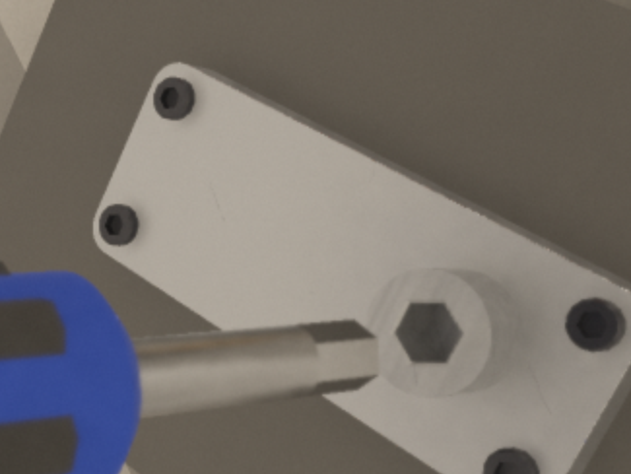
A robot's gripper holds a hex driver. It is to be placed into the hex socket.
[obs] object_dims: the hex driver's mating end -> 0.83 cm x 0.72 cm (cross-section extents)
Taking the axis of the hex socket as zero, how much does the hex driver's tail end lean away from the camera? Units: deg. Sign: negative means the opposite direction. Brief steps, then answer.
If it were straight, the hex driver would be seen about 26° from end-on
It's seen about 45° from end-on
Its tail end leans 45 - 26 = 19° away from the camera, so its tip points toward the camera
So: 19
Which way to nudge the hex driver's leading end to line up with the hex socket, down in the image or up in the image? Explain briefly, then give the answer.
Tip at [358, 354], hex socket at [426, 333]
Gap along the axis ≈ 18.8 mm
Pushed straight in, it lands at [425, 348]
Its miss has a component of 15.6 px down in the image
Scale that way ≈ 7.92 px/mm
Offset = 15.6 / 7.92 = 2.0 mm
So: Up
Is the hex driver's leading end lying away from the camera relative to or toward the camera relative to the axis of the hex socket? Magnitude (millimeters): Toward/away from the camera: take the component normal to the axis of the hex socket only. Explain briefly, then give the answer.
Tip at [358, 354], hex socket at [426, 333]
Gap along the axis ≈ 18.8 mm
Pushed straight in, it lands at [425, 348]
Its miss has a component of 2.5 px away from the camera
Scale that way ≈ 7.61 px/mm
Offset = 2.5 / 7.61 = 0.3 mm
So: Away, 0.3 mm
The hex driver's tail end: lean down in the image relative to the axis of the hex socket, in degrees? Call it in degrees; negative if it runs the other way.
1
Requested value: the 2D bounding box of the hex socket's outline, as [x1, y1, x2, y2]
[395, 302, 458, 363]
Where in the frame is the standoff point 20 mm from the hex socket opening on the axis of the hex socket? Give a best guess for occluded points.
[355, 337]
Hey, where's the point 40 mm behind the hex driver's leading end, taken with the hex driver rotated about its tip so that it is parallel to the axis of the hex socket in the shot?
[168, 370]
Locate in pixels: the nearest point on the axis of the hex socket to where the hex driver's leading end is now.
[359, 337]
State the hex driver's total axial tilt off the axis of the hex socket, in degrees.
20°
